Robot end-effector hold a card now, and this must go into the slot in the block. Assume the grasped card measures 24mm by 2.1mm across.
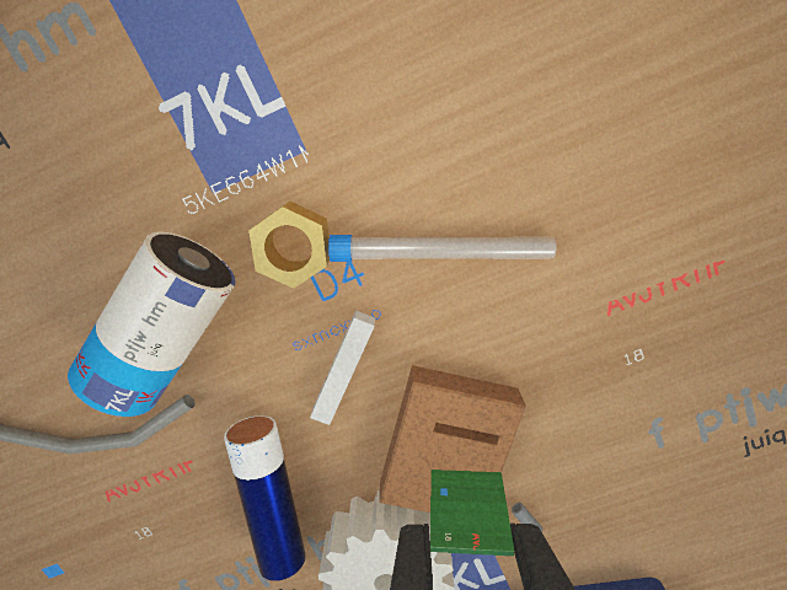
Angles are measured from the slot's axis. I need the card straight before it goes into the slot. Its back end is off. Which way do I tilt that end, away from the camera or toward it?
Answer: Toward the camera.
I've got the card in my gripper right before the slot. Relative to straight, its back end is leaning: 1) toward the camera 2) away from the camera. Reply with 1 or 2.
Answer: 2
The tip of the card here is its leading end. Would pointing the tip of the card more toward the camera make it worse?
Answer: Yes
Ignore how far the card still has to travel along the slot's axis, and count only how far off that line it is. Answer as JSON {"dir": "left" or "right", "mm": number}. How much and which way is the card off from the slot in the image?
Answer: {"dir": "left", "mm": 3.1}
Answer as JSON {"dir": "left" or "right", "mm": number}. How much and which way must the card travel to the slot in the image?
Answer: {"dir": "right", "mm": 3.1}
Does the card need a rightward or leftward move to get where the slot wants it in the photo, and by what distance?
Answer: Rightward, 3.1 mm
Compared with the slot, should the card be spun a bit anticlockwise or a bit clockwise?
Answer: clockwise
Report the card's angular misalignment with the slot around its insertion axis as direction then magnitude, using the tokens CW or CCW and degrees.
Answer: CCW 14
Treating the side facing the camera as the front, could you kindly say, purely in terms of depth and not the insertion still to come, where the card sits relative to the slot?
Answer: In front of it
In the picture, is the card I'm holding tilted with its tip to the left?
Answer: No
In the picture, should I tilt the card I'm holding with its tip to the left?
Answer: Yes
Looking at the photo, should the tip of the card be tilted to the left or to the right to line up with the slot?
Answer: To the left.
